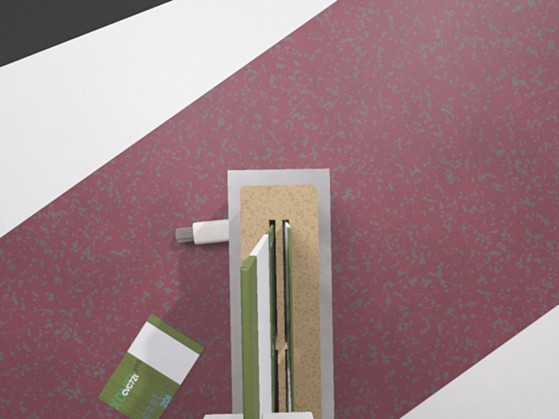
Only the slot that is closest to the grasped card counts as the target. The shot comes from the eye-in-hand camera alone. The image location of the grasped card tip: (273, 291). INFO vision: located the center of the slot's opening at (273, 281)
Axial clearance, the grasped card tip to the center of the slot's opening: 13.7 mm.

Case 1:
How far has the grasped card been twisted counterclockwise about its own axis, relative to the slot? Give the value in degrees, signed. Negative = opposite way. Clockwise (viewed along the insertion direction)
0

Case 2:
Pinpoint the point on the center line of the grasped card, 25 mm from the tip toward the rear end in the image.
(271, 314)

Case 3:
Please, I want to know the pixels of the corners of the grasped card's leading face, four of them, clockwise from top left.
(271, 228), (273, 228), (275, 354), (273, 354)

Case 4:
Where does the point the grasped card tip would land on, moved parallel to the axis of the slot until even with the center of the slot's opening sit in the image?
(274, 282)

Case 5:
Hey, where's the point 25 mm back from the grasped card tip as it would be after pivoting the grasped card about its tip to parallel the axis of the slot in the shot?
(271, 314)
